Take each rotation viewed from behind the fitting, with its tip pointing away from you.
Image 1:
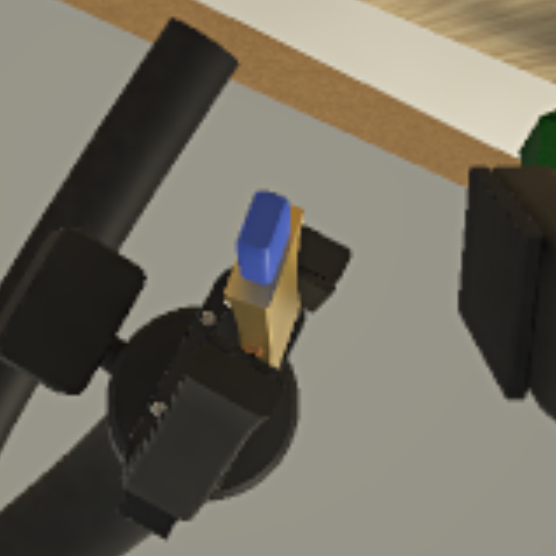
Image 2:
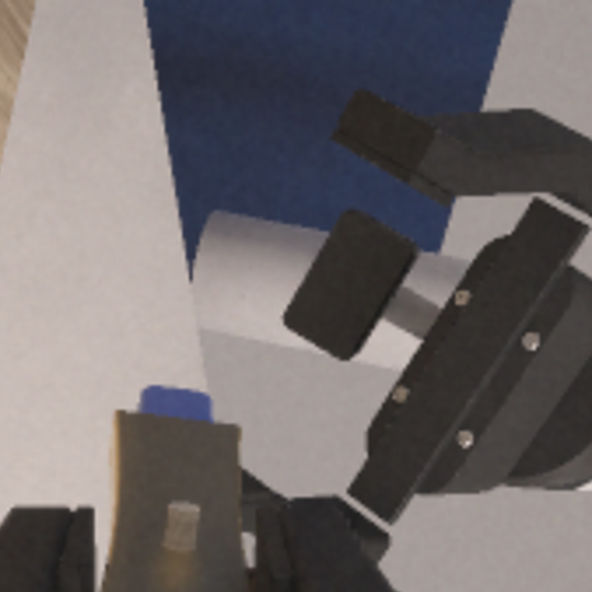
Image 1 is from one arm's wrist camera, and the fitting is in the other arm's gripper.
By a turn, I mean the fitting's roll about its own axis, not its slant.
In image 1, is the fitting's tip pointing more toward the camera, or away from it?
toward

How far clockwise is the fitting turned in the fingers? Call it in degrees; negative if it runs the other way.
8
